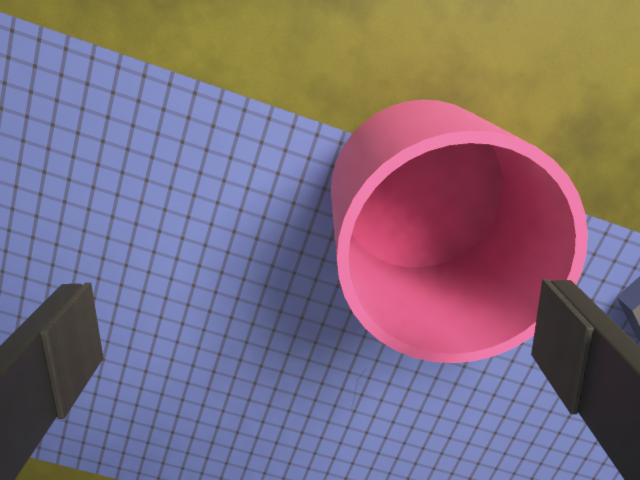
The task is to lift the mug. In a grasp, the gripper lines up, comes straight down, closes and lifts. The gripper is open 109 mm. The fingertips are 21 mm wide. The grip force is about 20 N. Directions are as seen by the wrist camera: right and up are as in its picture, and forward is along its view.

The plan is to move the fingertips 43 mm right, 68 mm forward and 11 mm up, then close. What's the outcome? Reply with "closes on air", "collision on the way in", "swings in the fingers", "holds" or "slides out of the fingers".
holds

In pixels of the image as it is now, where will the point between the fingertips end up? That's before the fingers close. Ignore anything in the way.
[435, 262]

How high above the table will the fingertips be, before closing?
42 mm

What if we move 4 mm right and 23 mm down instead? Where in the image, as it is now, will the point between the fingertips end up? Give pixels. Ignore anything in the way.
[331, 411]

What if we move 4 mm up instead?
[317, 301]
